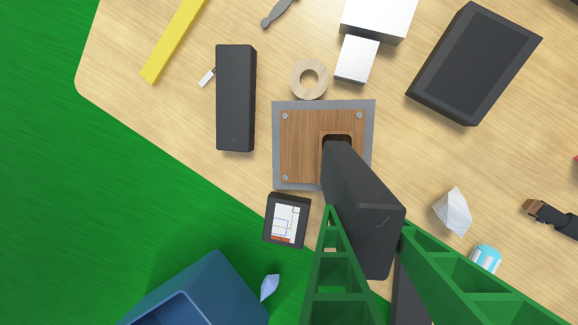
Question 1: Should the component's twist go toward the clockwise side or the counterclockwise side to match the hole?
counterclockwise

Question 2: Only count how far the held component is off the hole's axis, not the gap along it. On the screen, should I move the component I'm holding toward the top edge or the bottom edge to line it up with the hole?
top

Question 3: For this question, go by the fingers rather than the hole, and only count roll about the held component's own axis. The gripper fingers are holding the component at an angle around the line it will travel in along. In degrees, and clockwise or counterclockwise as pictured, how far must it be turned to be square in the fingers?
3 degrees, counterclockwise

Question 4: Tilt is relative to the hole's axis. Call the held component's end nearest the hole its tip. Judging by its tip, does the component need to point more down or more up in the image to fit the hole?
down

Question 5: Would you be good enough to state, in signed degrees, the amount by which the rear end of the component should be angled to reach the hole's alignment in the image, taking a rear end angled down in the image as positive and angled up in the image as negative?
-10°

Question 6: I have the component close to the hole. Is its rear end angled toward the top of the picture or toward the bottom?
Bottom

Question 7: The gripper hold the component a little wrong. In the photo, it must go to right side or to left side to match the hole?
Right side

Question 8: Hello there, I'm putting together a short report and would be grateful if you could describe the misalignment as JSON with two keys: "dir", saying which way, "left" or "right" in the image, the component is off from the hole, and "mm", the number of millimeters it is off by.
{"dir": "left", "mm": 2.2}

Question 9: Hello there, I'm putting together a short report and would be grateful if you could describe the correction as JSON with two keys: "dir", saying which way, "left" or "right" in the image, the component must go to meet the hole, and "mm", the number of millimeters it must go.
{"dir": "right", "mm": 2.2}

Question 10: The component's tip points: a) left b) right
a

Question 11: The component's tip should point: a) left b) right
b

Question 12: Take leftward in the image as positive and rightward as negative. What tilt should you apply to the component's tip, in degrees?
-7°
